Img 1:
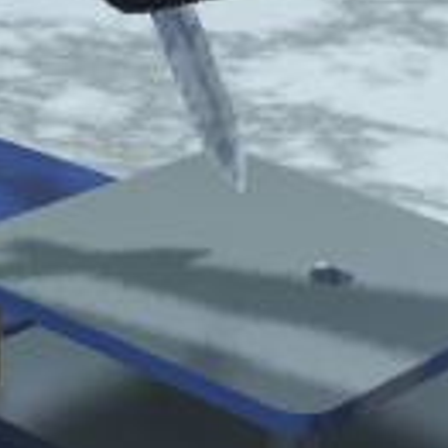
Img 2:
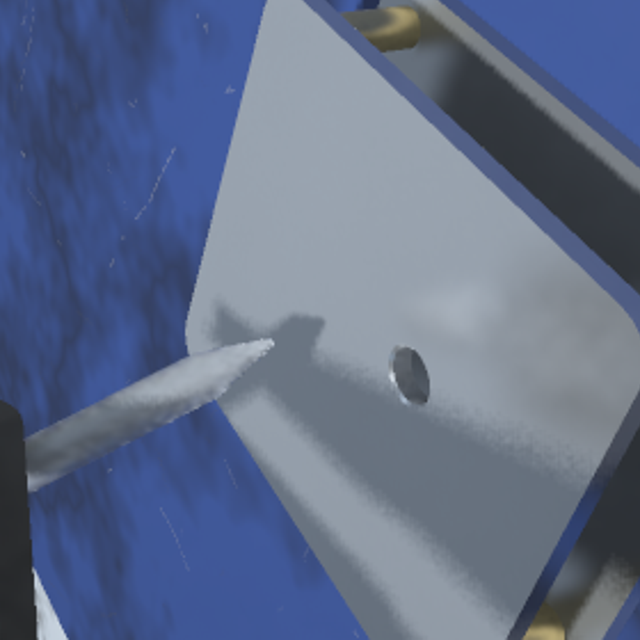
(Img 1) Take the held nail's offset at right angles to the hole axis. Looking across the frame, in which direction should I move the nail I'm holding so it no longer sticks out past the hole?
To the right.

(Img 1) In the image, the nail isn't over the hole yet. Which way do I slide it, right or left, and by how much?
Right, 11.1 mm

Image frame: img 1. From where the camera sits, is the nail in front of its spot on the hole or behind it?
behind

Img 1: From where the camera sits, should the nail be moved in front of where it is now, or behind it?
in front

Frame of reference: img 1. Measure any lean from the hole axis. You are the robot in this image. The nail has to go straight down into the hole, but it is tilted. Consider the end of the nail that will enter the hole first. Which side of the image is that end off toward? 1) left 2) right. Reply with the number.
2

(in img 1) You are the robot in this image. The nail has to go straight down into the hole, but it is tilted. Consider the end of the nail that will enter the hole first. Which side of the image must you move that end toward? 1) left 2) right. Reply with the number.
1

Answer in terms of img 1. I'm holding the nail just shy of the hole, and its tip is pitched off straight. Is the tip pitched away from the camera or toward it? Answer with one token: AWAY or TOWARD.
AWAY

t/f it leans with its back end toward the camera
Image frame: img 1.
true
